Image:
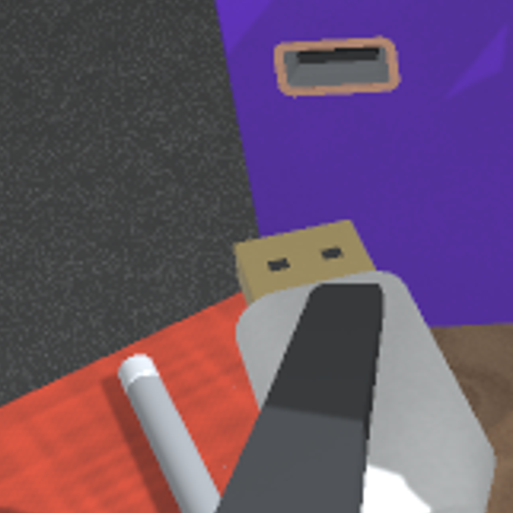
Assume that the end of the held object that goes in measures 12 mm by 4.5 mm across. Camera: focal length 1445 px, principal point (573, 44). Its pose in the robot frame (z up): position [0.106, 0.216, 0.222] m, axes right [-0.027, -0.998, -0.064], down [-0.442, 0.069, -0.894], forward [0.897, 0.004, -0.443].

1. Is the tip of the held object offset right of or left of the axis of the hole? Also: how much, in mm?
right, 1.5 mm
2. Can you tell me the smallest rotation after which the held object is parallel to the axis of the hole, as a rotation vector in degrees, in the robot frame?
[0, 0, -22]
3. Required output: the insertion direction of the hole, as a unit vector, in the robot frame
[1.00, -0.03, 0.00]
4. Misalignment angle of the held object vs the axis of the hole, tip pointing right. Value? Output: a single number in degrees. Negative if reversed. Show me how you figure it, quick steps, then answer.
Tip at (294, 248)
30 mm back along its center line: (372, 429)
If it were straight, that would be at (232, 453)
The difference has a component of 127.1 px right
At about 11.94 px/mm, that's 127.1 / 11.94 = 10.6 mm
Its rear end leans asin(10.6 / 30) = 21° that way, so its tip points left
Final answer: -21
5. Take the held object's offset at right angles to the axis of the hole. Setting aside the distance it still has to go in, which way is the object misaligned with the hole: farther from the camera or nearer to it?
Farther
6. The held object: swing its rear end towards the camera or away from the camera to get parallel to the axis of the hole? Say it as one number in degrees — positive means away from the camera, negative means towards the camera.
9
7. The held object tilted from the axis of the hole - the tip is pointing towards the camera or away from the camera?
away
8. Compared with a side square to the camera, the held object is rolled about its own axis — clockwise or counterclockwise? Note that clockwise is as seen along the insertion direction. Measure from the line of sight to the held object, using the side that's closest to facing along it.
clockwise
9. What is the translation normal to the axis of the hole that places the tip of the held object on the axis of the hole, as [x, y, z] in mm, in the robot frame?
[0.0, -0.1, 4.1]
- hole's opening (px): (336, 67)
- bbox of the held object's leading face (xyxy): [233, 217, 353, 280]
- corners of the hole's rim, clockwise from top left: (282, 51), (385, 45), (390, 82), (288, 88)
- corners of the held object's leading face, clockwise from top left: (233, 242), (350, 217), (353, 254), (237, 280)
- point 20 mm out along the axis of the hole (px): (309, 151)
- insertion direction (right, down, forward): [0.00, -0.44, 0.90]
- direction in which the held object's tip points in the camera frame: [-0.38, -0.39, 0.84]
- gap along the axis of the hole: 32.7 mm
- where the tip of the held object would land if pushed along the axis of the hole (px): (340, 96)
